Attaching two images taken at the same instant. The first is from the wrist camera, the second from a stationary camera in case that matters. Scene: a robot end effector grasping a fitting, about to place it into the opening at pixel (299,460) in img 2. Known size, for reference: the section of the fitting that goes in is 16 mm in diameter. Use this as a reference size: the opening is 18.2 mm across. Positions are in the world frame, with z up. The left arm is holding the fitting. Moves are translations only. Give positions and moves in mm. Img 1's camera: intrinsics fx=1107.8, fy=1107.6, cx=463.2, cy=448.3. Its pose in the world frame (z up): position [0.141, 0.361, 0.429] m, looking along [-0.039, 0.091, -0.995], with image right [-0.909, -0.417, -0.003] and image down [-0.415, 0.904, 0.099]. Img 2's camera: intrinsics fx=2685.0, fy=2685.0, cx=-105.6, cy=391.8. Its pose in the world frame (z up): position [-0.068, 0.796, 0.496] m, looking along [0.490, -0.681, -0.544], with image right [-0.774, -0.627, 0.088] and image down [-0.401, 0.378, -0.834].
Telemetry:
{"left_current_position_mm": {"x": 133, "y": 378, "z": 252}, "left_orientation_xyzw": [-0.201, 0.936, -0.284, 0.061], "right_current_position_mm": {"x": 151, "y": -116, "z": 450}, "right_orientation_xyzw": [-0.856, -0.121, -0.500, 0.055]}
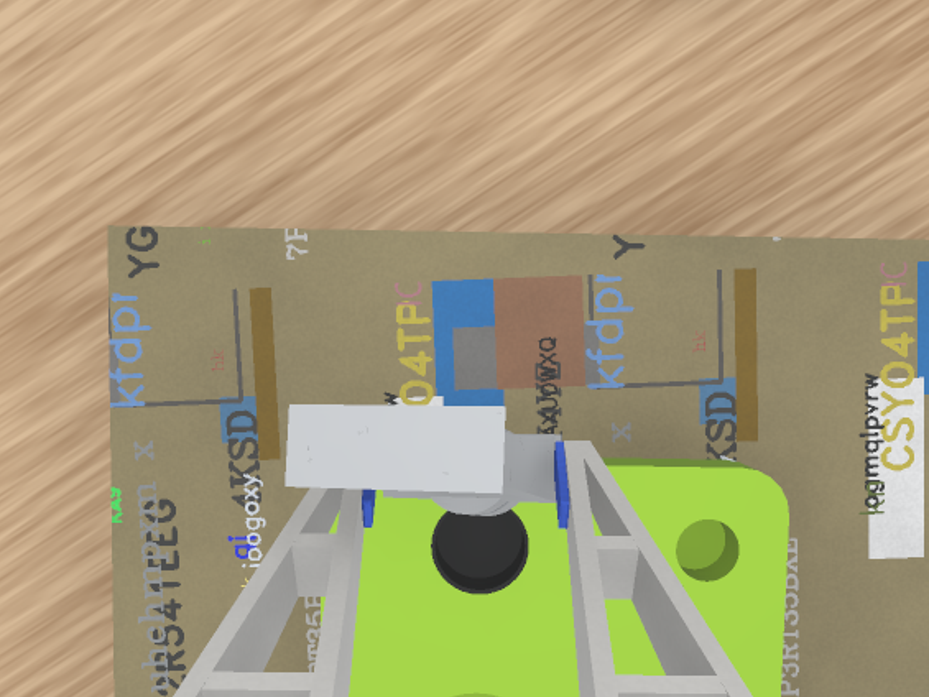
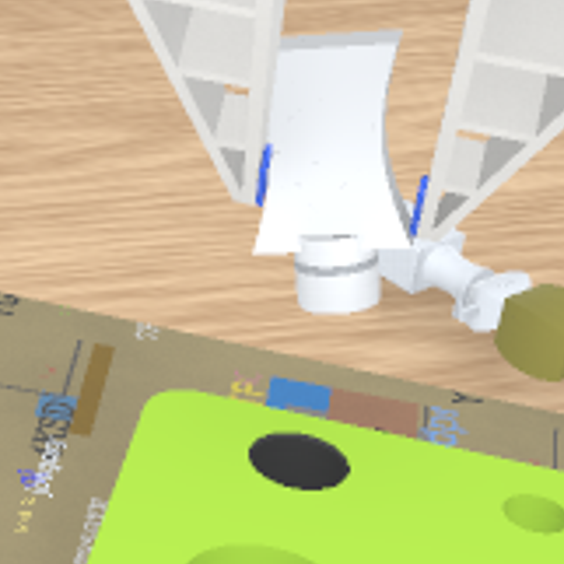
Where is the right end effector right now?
{"x": 151, "y": -116, "z": 450}
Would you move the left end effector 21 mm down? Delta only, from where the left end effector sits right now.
{"x": 0, "y": 0, "z": -21}
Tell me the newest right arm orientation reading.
[-0.856, -0.121, -0.500, 0.055]
